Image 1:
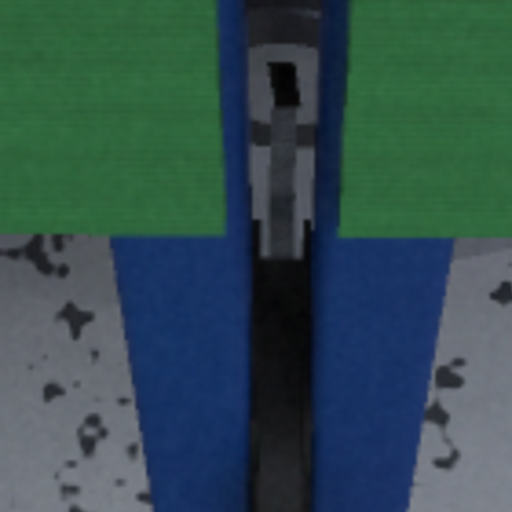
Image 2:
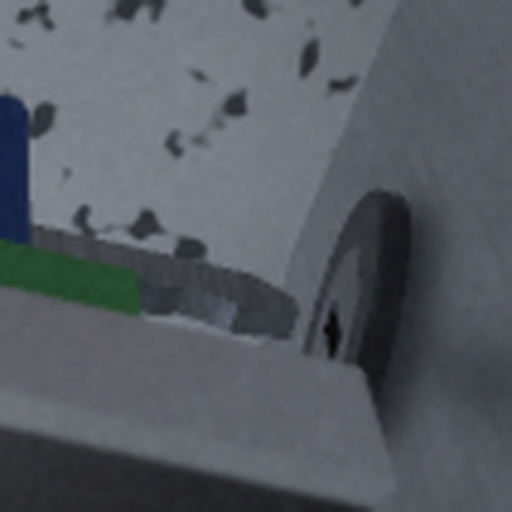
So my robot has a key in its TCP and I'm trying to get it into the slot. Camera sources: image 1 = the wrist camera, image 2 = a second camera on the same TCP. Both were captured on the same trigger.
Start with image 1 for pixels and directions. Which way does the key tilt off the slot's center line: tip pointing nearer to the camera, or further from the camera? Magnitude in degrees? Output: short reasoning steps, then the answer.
If it were straight, the key would be seen about 57° from end-on
It's seen about 52° from end-on
Its back end leans 57 - 52 = 5° nearer to the camera, so its tip points further from the camera
Answer: 5 degrees further

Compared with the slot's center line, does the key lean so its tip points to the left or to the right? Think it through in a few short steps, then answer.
Tip at [282, 114]
30 mm back along its center line: [281, 391]
If it were straight, that would be at [268, 405]
The difference has a component of 11.8 px to the right
At about 11.3 px/mm, that's 11.8 / 11.3 = 1.0 mm
Its back end leans asin(1.0 / 30) = 2° that way, so its tip points to the left
Answer: Left

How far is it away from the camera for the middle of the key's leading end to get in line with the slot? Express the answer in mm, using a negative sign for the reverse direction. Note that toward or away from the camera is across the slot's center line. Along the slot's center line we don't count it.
0.0

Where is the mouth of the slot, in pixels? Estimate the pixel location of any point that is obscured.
[284, 85]

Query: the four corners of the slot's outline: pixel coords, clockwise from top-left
[267, 62], [294, 61], [301, 108], [275, 108]

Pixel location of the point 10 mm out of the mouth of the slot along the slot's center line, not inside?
[280, 177]

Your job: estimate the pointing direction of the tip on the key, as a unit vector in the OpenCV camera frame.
[0.00, -0.92, 0.40]

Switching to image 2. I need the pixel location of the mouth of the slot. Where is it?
[333, 332]

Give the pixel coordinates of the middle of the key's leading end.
[293, 319]

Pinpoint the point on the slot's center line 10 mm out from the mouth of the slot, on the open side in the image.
[207, 293]

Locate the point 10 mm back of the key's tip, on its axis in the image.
[166, 290]

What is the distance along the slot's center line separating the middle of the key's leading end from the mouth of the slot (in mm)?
3.2

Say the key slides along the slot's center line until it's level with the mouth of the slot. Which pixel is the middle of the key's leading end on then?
[333, 331]

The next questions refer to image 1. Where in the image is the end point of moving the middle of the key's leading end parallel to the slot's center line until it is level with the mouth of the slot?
[284, 85]
